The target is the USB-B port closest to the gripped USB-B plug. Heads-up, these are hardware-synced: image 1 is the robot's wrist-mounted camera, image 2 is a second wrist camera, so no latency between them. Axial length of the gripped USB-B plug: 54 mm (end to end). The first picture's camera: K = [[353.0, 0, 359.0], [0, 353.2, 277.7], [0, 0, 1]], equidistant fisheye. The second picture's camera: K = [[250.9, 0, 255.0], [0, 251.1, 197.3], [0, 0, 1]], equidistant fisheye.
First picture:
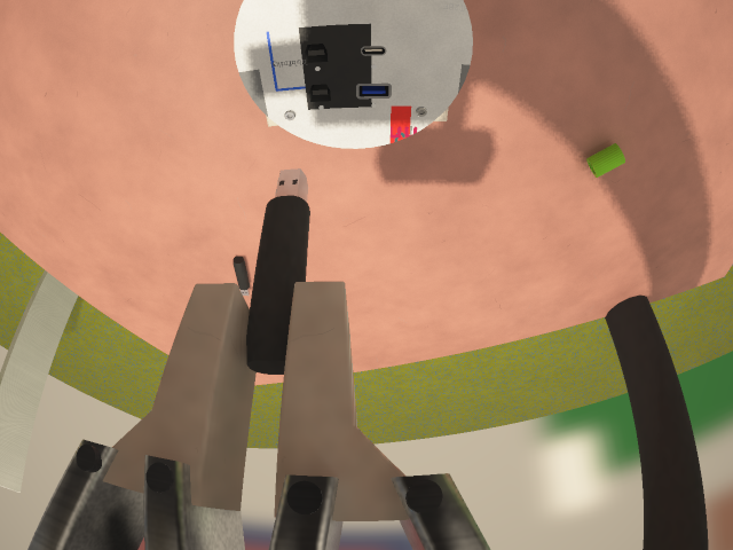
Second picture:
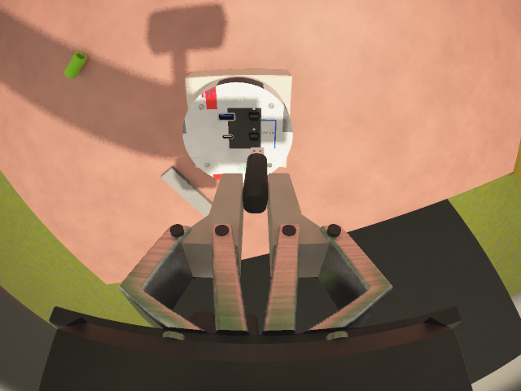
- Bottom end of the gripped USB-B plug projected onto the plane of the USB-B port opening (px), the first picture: [314, 92]
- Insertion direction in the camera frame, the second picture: [0.00, -0.62, 0.78]
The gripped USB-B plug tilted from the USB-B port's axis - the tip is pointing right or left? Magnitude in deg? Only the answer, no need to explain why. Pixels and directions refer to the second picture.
2° right
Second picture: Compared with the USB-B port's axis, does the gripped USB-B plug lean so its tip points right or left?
Right
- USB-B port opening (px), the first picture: [319, 93]
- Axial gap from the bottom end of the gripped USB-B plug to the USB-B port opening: 62 mm
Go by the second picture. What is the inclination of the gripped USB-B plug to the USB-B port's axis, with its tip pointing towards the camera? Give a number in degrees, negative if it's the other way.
-4
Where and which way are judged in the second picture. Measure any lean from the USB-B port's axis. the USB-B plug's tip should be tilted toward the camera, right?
yes
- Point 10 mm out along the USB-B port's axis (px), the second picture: [253, 120]
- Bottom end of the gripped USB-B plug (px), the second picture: [257, 152]
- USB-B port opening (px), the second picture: [254, 116]
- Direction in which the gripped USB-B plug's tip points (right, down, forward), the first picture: [-0.03, -0.84, 0.54]
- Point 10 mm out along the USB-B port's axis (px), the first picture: [317, 102]
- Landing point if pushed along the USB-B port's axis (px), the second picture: [256, 117]
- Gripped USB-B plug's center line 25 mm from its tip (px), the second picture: [256, 172]
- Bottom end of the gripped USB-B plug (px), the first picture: [292, 178]
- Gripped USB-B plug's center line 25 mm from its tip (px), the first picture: [283, 249]
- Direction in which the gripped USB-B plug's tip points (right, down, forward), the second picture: [0.03, -0.56, 0.83]
